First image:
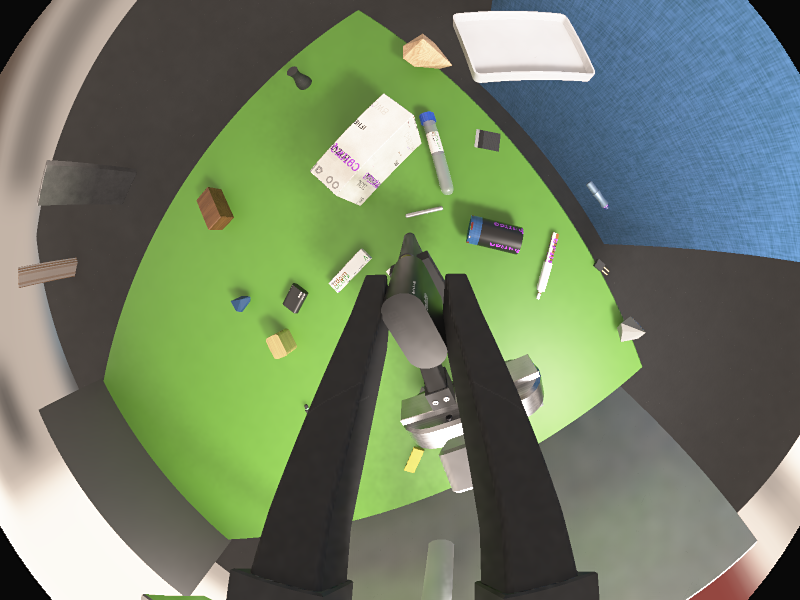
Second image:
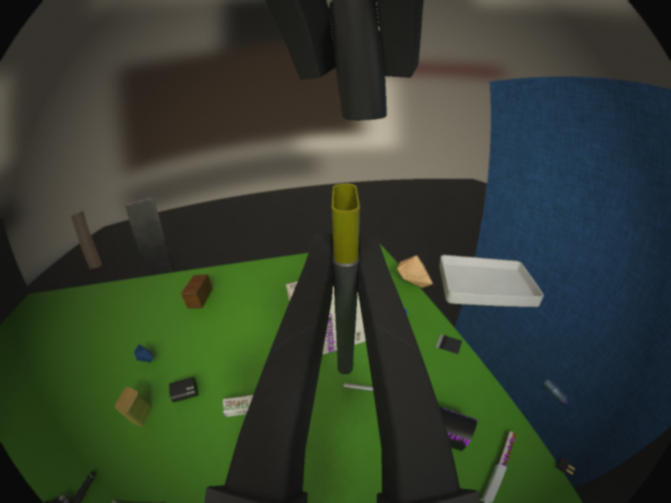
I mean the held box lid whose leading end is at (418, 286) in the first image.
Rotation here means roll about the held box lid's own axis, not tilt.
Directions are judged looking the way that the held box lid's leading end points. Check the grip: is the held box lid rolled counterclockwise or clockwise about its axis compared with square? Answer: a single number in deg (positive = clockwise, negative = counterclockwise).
-26

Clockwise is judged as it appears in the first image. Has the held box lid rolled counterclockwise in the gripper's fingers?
yes

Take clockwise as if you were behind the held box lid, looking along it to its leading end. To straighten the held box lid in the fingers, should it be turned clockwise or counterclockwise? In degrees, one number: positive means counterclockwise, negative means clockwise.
-26

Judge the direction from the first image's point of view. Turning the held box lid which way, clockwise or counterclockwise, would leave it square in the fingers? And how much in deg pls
26 degrees clockwise
